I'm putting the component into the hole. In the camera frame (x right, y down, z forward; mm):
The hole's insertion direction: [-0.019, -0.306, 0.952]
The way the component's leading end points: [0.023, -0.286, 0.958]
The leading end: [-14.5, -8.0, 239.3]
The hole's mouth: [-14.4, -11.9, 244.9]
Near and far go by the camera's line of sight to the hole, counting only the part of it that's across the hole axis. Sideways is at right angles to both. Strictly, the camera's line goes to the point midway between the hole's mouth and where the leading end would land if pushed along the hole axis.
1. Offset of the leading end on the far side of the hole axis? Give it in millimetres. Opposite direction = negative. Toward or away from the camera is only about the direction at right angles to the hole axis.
2
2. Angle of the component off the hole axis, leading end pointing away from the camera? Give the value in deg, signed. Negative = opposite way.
0.8
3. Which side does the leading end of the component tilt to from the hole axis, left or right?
right
